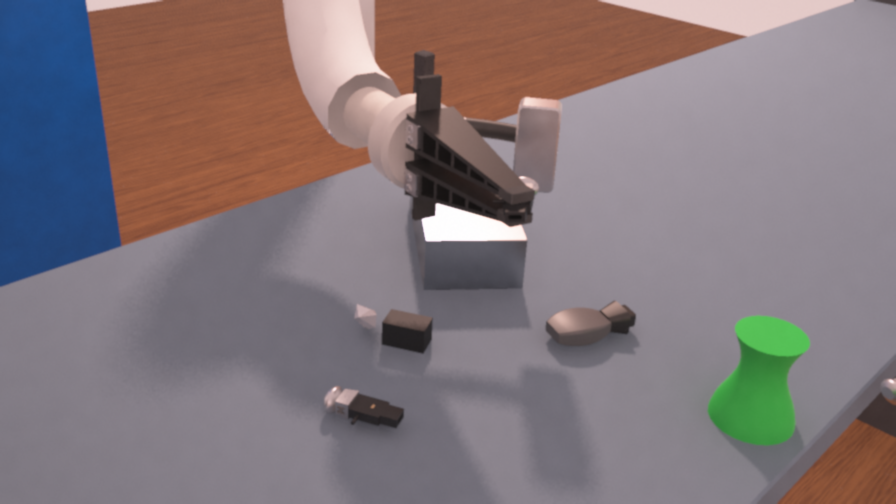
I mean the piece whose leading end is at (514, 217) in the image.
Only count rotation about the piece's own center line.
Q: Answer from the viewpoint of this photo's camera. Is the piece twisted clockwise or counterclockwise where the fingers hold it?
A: counterclockwise
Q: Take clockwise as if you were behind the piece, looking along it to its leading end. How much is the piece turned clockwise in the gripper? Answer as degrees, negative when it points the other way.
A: +7
